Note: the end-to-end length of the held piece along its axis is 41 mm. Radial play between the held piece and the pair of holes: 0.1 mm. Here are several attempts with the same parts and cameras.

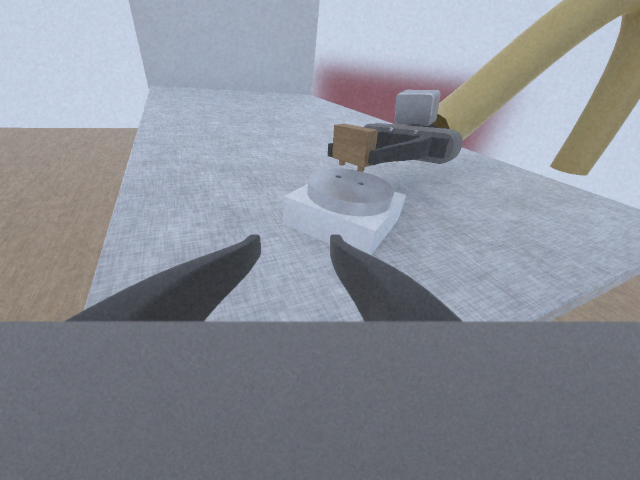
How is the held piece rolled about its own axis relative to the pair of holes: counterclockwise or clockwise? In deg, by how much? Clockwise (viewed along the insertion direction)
18° clockwise
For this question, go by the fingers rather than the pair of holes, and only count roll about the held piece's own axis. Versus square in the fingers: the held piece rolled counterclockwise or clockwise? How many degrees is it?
8° clockwise
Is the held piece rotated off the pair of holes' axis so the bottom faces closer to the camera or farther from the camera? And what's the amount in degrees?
1° closer
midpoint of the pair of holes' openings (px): x=349, y=180
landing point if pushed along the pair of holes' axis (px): x=348, y=179

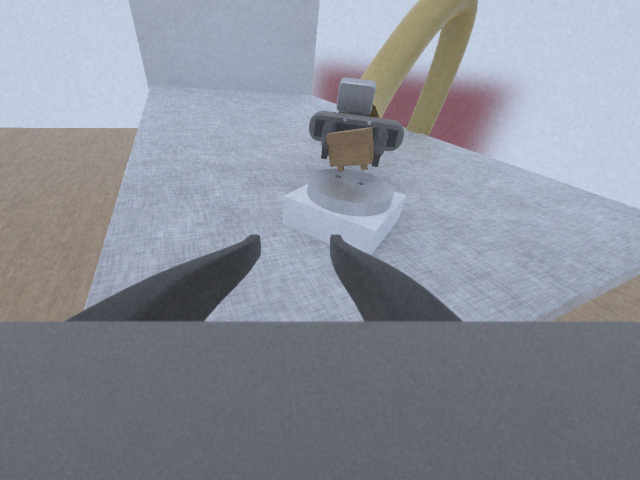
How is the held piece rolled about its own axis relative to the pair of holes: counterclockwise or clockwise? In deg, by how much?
2° counterclockwise
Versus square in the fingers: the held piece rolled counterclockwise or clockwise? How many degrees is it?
21° clockwise
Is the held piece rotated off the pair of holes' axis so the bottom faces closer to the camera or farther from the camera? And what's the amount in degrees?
5° closer
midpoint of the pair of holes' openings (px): x=349, y=180
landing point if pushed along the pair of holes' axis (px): x=350, y=178

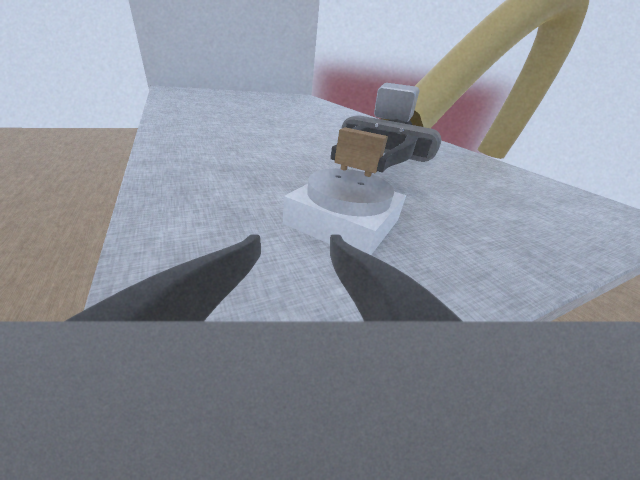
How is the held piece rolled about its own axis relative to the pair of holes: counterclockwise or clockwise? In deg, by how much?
4° counterclockwise
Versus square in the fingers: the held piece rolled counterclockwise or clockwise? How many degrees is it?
0°
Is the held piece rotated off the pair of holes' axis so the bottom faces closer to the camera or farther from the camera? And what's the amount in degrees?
0°
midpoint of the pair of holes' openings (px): x=349, y=180
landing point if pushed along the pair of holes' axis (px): x=353, y=181

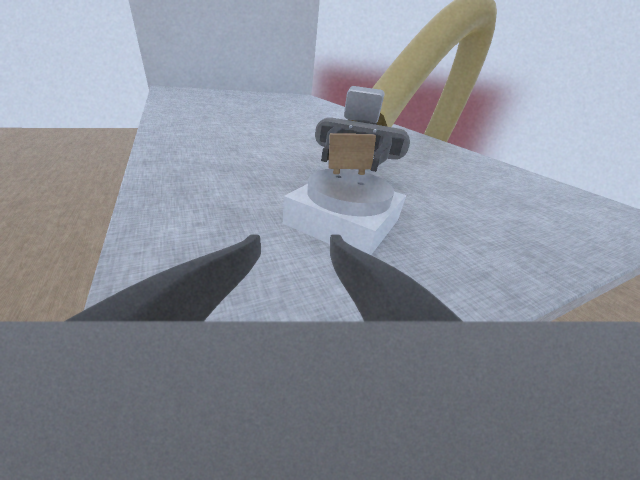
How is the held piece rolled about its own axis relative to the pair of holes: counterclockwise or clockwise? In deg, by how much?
30° counterclockwise
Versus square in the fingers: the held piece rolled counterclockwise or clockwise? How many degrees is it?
12° counterclockwise
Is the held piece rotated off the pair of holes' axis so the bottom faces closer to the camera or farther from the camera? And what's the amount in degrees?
7° closer
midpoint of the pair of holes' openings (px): x=349, y=180
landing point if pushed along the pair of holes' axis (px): x=347, y=179
